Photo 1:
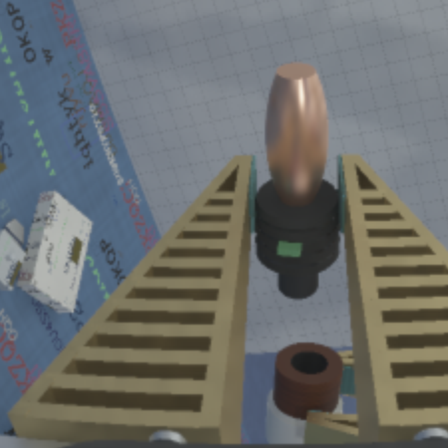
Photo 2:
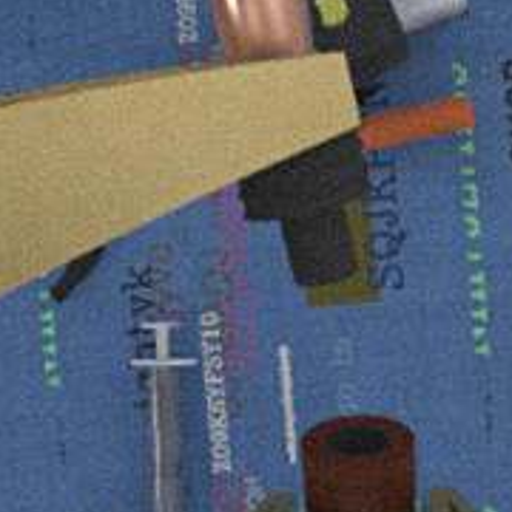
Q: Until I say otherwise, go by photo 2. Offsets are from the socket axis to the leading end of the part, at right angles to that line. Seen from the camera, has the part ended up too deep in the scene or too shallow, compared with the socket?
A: Too deep
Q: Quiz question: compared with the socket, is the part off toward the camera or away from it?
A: Away from it
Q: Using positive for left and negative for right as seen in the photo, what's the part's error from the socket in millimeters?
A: +3.8 mm
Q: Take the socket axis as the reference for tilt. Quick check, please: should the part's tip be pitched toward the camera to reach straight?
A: No
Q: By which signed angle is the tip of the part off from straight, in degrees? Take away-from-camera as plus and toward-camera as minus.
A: -3.1°
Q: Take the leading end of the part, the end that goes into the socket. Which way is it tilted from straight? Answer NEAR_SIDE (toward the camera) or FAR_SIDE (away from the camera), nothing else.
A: NEAR_SIDE
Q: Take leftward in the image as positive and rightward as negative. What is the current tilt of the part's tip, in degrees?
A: -10.5°
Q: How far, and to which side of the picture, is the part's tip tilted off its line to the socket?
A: 10.5° to the right
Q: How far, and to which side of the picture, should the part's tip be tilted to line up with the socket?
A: 10.5° to the left
